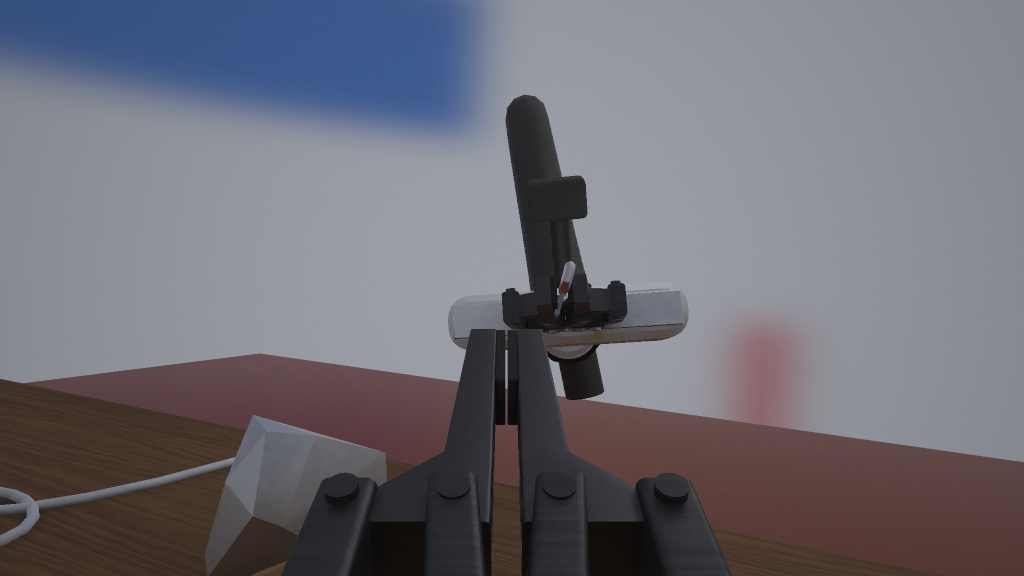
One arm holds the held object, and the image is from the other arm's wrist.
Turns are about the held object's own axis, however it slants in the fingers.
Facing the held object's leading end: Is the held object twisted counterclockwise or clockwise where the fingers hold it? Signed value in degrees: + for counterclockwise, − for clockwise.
-19
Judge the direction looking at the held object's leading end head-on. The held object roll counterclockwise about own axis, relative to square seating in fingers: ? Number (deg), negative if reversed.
-19
